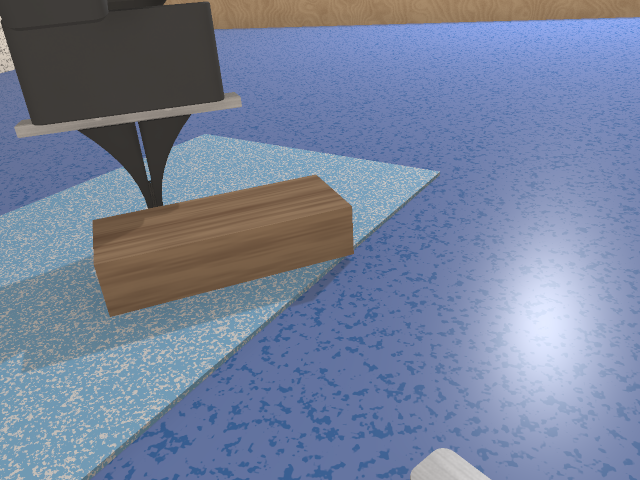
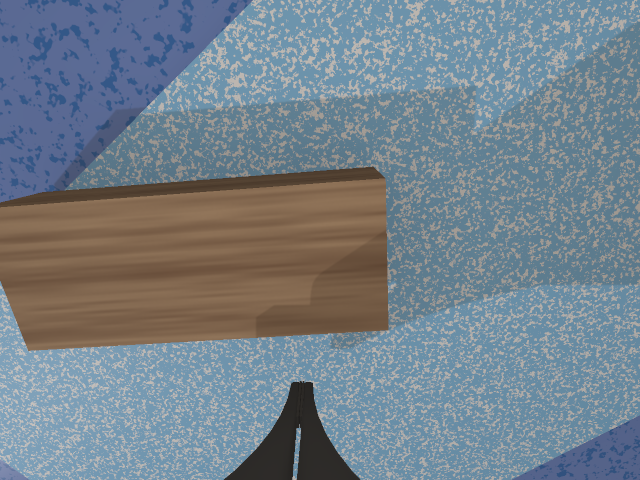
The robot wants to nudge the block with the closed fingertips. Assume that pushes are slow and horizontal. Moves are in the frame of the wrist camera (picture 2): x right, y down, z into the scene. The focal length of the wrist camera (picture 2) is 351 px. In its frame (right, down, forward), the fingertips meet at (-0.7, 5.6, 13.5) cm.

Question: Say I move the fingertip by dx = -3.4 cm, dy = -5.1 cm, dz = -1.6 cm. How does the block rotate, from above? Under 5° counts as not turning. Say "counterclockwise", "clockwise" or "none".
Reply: none

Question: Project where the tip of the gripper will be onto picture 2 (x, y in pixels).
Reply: (199, 256)

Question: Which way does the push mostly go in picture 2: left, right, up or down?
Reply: up

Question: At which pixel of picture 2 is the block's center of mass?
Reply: (204, 256)

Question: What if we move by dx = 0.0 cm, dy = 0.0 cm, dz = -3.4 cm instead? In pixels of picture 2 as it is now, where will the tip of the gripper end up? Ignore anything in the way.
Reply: (296, 436)
